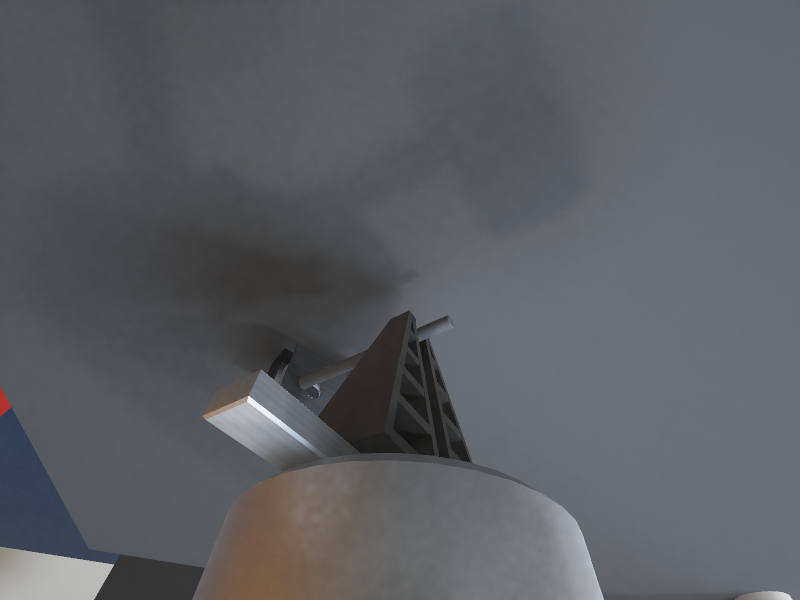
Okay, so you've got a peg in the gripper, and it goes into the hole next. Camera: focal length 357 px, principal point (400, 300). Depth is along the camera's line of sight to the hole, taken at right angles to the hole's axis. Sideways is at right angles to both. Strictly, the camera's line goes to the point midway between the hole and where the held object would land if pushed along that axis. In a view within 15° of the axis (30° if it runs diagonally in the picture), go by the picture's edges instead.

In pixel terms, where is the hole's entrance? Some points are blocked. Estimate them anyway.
(314, 390)
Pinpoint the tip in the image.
(302, 383)
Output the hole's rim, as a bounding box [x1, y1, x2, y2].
[307, 383, 320, 397]
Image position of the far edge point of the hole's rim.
(318, 386)
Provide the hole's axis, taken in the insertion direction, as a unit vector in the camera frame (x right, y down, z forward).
[-0.62, 0.61, 0.49]
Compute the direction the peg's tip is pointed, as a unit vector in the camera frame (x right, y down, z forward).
[-0.85, 0.40, 0.34]
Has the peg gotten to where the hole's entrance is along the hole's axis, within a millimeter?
yes
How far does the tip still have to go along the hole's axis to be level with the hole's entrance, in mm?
0.8 mm
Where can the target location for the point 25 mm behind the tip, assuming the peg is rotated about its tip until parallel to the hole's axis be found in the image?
(335, 350)
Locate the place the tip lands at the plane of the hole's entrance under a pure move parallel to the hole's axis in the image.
(301, 384)
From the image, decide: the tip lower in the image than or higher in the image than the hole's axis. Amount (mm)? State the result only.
5.3 mm higher
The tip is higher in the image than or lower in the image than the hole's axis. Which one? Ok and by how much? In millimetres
5.3 mm higher
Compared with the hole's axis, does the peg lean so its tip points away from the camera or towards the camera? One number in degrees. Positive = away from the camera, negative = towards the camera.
-8
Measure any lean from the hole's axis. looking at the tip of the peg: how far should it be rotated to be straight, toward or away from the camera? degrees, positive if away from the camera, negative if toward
+8°
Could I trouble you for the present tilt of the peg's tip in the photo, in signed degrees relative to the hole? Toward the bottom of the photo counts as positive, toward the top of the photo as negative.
-18°
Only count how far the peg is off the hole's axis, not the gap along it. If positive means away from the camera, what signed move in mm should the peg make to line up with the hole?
+2.6 mm
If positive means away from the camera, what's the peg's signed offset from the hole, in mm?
-2.6 mm
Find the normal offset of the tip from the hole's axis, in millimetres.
5.9
